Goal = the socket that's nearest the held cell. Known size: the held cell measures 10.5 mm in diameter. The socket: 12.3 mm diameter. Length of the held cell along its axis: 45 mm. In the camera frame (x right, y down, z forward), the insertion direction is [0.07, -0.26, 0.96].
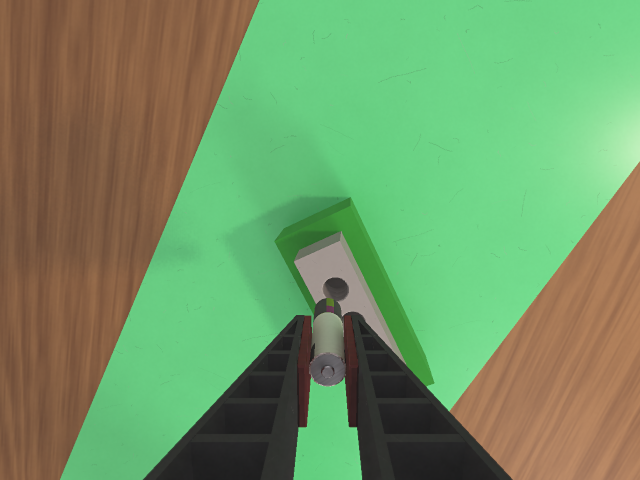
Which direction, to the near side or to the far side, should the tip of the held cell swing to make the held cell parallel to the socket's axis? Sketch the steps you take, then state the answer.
If it were straight, the held cell would be seen about 26° from end-on
It's seen about 22° from end-on
Its back end leans 26 - 22 = 4° to the near side, so its tip points to the far side
Final answer: Near side

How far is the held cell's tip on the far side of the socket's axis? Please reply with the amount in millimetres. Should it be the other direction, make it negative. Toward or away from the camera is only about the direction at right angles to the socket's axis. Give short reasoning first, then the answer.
Tip at (327, 310), socket at (335, 289)
Gap along the axis ≈ 32.3 mm
Pushed straight in, it lands at (332, 279)
Its miss has a component of 9.3 px to the near side
Scale that way ≈ 1.96 px/mm
Offset = 9.3 / 1.96 = 4.7 mm
Final answer: -4.7

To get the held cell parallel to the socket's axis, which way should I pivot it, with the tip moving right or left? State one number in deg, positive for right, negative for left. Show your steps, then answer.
Tip at (327, 310)
30 mm back along its center line: (327, 346)
If it were straight, that would be at (321, 352)
The difference has a component of 5.4 px right
At about 3.18 px/mm, that's 5.4 / 3.18 = 1.7 mm
Its back end leans asin(1.7 / 30) = 3° that way, so its tip points left
Final answer: 3
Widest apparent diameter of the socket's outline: 26 px
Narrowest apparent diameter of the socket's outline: 24 px
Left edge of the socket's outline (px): (322, 287)
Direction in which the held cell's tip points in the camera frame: [0.00, -0.19, 0.98]
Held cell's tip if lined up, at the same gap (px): (331, 322)
